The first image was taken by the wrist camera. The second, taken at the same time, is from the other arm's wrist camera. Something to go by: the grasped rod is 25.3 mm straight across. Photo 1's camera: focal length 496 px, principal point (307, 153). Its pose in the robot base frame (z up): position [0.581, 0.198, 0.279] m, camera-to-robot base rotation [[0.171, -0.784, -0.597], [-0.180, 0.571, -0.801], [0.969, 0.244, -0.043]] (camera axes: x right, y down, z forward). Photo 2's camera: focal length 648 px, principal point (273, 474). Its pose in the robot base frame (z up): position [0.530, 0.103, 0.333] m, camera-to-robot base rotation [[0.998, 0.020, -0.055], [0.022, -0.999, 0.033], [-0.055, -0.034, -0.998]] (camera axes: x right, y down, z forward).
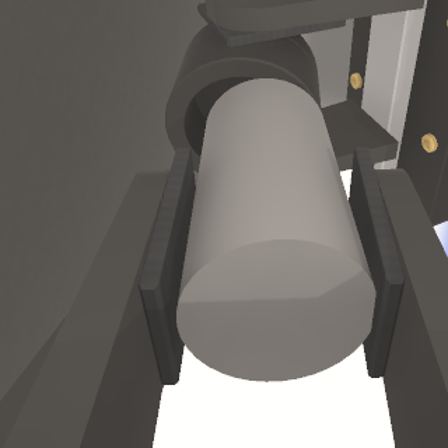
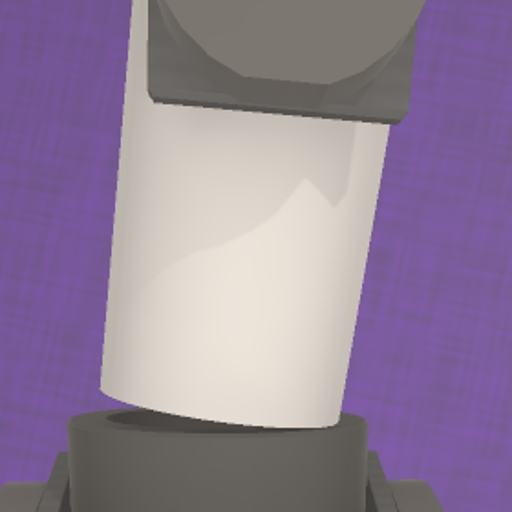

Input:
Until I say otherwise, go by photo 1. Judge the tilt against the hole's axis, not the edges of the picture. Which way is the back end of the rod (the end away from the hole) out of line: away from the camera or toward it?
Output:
Toward it
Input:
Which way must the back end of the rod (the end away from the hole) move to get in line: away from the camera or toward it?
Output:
Away from the camera
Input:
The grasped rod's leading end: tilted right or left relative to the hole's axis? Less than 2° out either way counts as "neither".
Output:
left
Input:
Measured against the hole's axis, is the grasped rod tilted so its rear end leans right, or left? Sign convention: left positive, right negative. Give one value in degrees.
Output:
-3
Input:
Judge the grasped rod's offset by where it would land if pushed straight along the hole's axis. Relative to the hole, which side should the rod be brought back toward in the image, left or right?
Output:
Left
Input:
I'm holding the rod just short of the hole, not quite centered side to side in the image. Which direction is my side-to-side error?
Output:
Rightward.
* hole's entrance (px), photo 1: (244, 129)
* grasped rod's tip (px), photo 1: (266, 134)
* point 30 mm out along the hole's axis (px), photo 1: (232, 232)
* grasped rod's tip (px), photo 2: (221, 402)
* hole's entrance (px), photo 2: (220, 416)
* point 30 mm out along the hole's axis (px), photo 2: (219, 134)
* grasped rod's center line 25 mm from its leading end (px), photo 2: (254, 149)
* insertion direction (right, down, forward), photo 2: [-0.01, 0.98, 0.18]
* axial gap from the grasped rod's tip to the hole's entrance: 2.0 mm
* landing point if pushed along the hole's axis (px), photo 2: (221, 420)
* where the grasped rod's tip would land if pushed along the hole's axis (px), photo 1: (266, 129)
